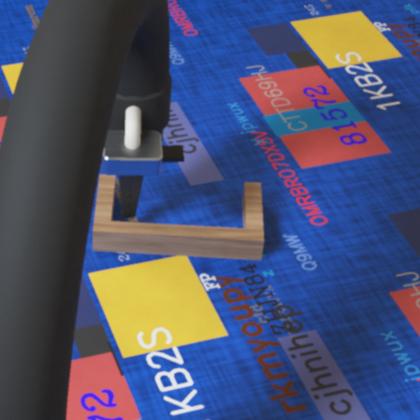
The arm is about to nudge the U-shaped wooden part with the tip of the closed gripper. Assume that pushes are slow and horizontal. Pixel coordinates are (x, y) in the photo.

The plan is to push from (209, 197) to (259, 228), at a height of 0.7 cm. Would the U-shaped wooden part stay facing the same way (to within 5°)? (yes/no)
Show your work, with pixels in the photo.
In the photo, it goes mostly right.
The center of mass is at (177, 226).
The push's line passes above the center of mass.
Pushing right, above the center of mass, turns it clockwise.
Answer: no
